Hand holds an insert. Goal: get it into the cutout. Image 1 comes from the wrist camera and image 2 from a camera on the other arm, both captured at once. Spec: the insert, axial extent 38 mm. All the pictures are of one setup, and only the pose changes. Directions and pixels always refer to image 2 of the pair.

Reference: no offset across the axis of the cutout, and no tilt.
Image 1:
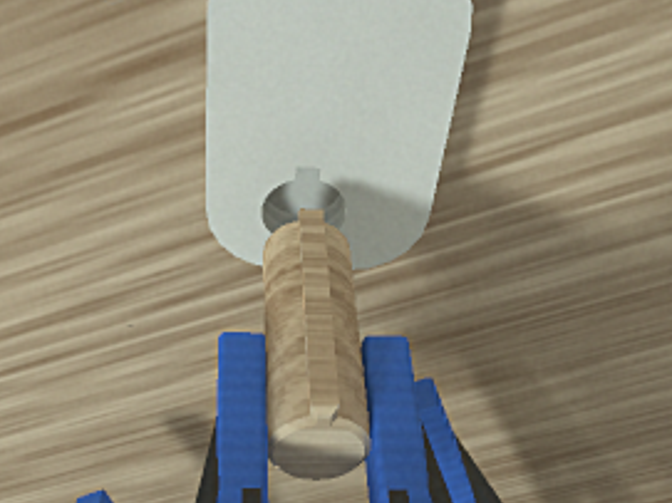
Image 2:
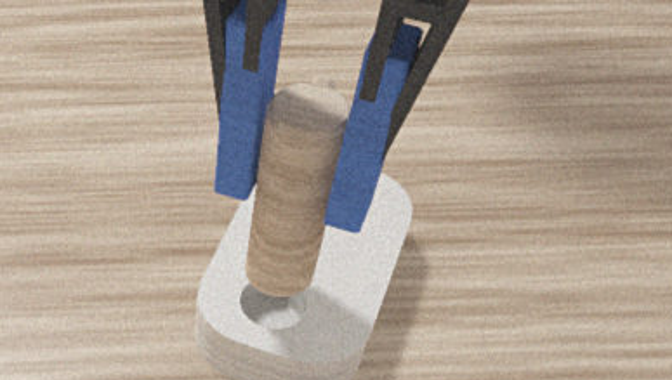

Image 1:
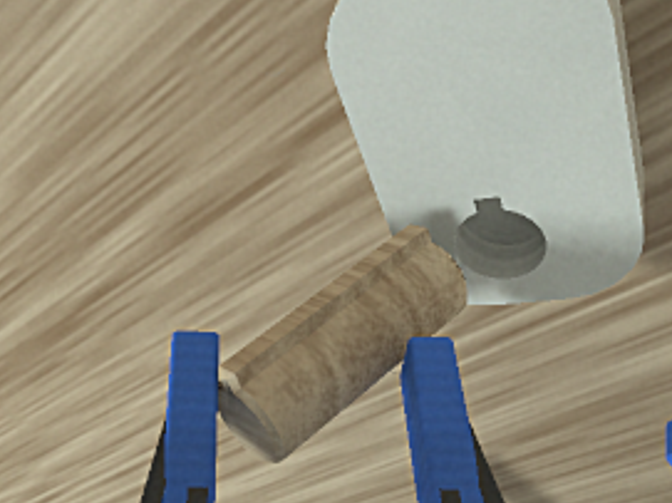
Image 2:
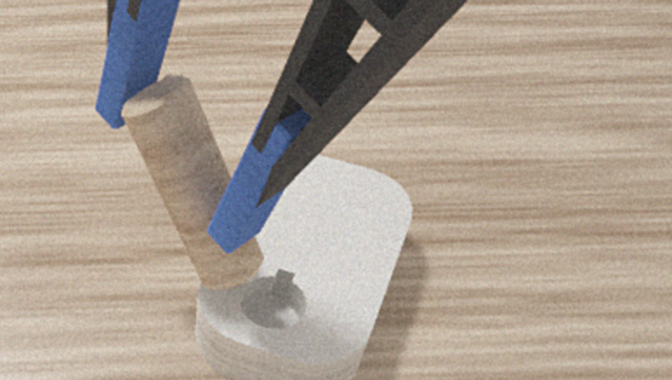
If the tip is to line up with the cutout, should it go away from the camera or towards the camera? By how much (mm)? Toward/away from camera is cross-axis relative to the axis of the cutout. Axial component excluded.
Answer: towards, 2.0 mm
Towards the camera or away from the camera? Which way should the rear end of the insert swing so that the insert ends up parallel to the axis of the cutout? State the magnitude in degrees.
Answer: towards, 17.0°
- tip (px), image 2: [233, 272]

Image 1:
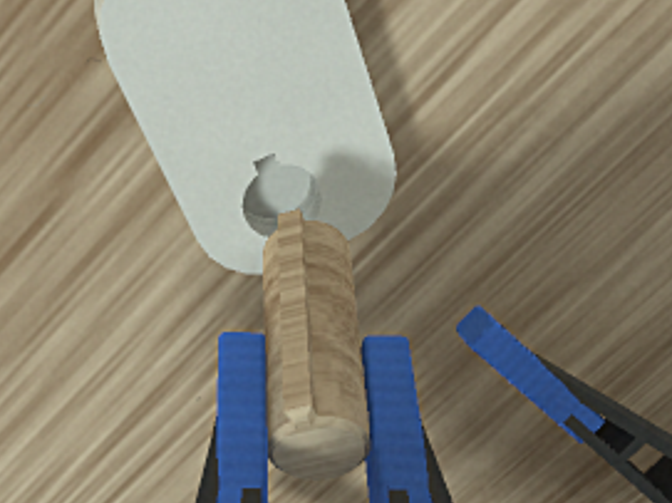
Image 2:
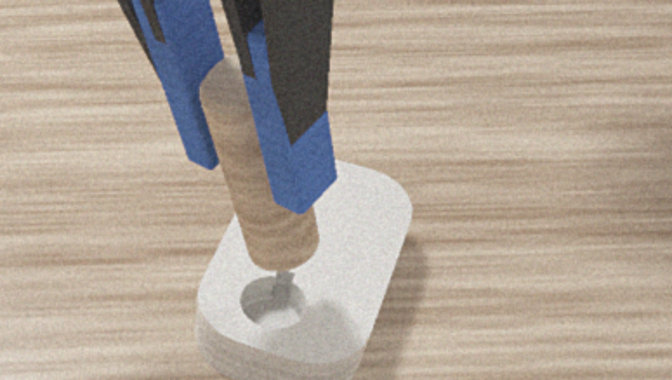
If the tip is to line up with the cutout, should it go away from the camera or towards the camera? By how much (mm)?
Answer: 0.0 mm
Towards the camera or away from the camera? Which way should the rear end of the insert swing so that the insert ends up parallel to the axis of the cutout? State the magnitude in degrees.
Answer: away, 5.2°
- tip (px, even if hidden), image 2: [283, 246]

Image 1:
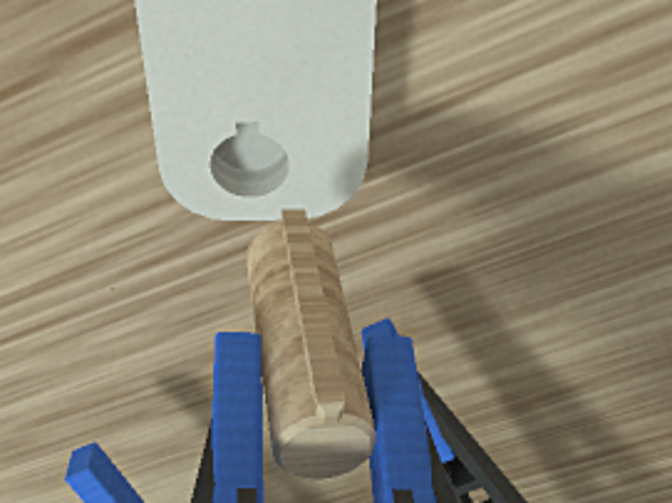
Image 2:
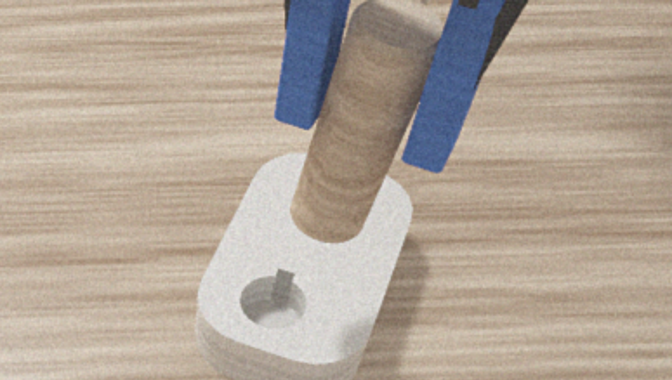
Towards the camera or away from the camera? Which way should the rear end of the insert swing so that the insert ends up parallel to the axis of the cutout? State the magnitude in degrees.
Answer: away, 0.4°
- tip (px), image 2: [325, 218]

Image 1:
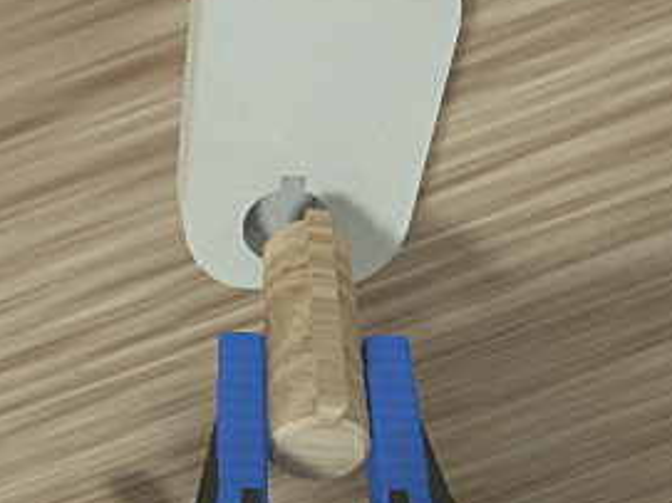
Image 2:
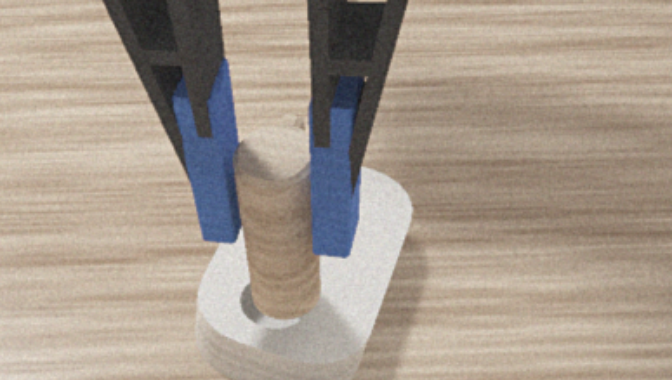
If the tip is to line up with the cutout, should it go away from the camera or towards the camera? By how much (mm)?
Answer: away, 1.5 mm
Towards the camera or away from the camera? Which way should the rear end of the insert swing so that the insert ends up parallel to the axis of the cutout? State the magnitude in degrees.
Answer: away, 6.4°
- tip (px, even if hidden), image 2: [286, 293]
